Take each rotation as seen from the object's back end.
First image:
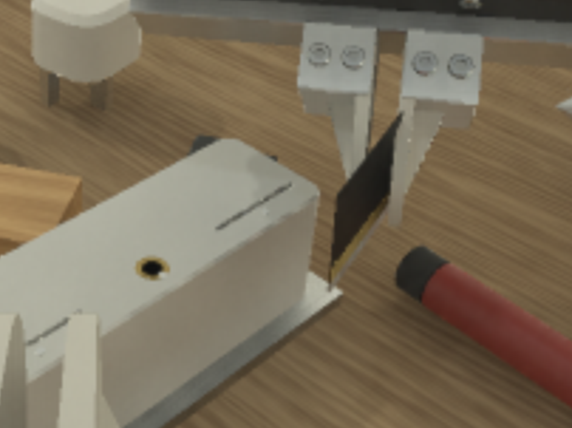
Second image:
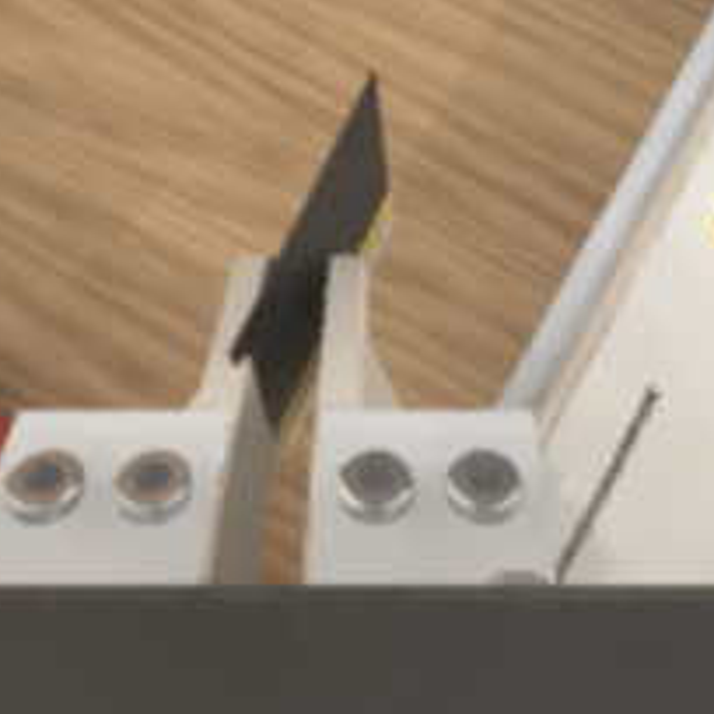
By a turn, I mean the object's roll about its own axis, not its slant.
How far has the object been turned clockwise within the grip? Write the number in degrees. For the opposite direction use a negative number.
23
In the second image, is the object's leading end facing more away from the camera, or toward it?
Away
